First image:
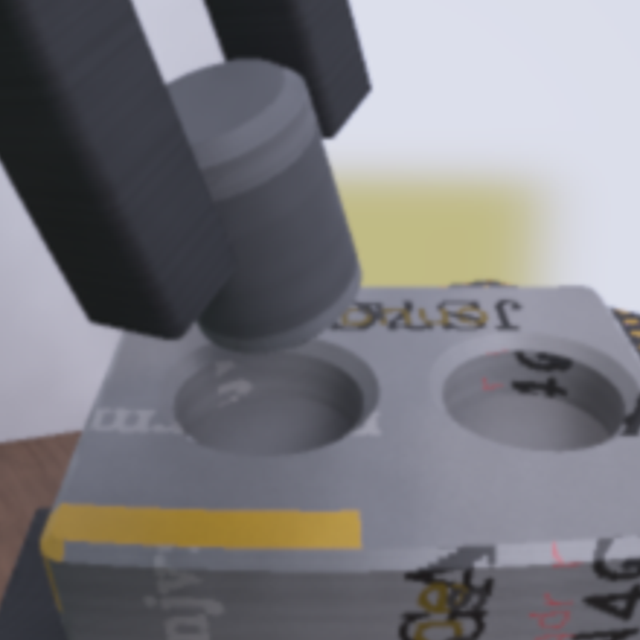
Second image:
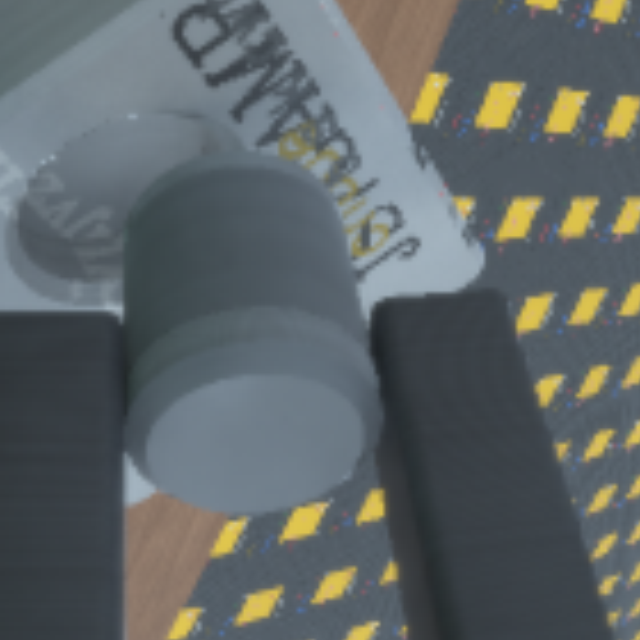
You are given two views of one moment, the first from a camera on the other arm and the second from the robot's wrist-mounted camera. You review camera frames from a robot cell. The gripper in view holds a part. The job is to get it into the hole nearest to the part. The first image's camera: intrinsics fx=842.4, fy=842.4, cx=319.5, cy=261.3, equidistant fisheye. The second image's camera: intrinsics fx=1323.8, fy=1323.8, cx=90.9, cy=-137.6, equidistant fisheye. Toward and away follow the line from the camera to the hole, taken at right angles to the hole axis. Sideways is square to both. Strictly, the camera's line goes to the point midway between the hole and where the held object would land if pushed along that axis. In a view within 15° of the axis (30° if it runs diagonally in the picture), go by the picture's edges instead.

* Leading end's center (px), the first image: (281, 300)
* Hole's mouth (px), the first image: (268, 388)
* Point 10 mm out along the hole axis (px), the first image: (265, 322)
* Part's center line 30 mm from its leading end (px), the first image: (209, 115)
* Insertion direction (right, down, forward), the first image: [0.00, 0.91, 0.42]
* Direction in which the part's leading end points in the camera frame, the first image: [0.26, 0.75, 0.61]
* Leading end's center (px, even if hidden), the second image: (232, 227)
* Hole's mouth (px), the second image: (131, 213)
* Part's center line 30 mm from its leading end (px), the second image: (254, 432)
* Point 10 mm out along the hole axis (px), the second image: (163, 274)
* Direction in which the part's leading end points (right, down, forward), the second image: [0.02, -0.40, 0.92]
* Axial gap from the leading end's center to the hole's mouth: 8.6 mm
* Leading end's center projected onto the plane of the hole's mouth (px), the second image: (202, 176)
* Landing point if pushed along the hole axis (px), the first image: (282, 354)
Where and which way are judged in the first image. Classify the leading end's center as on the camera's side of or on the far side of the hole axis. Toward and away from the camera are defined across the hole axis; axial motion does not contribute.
Far side
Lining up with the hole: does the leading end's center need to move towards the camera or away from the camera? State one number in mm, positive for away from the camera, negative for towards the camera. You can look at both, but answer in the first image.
-8.7
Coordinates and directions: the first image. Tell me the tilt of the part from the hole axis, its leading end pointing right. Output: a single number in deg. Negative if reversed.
16
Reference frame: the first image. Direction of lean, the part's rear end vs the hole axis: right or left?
Left
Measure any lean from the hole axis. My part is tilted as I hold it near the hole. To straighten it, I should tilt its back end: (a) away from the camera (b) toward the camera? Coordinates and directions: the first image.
a
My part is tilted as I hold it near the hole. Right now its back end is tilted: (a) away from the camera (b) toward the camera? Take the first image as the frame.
b
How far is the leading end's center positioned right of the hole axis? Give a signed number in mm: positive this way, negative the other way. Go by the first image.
2.1
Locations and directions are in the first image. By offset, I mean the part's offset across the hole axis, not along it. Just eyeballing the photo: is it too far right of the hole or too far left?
It's too far right.
